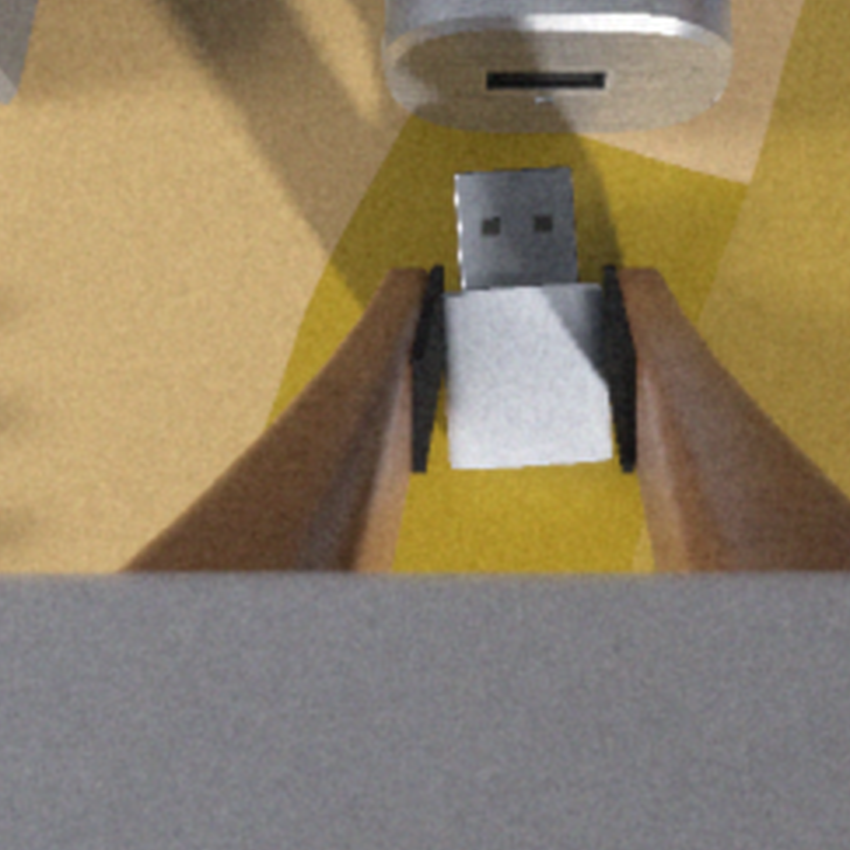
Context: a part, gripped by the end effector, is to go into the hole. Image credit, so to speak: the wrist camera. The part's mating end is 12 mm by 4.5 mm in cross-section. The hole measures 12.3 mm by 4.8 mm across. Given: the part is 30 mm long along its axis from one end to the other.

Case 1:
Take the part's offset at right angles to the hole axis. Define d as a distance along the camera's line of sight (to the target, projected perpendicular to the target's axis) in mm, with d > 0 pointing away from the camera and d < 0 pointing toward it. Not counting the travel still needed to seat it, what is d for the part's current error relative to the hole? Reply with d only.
3.1
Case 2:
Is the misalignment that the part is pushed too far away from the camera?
Yes
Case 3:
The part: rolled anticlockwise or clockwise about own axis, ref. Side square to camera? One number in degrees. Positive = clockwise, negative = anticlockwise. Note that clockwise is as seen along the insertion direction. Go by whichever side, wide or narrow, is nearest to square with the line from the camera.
0
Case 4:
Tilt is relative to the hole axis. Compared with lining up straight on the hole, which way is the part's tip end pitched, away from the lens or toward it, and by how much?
Toward the lens, 17°
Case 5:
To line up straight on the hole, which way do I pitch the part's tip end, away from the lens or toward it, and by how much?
Away from the lens, 17°
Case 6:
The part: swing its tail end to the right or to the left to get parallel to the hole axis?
left
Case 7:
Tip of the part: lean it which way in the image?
Right
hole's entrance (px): (545, 80)
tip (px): (512, 170)
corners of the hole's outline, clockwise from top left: (485, 70), (606, 70), (604, 90), (486, 90)
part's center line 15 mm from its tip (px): (522, 316)
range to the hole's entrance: 16.4 cm
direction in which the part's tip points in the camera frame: [-0.06, -1.00, 0.04]
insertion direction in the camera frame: [0.00, -0.95, 0.33]
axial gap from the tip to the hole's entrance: 8.7 mm
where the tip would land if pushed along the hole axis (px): (513, 92)
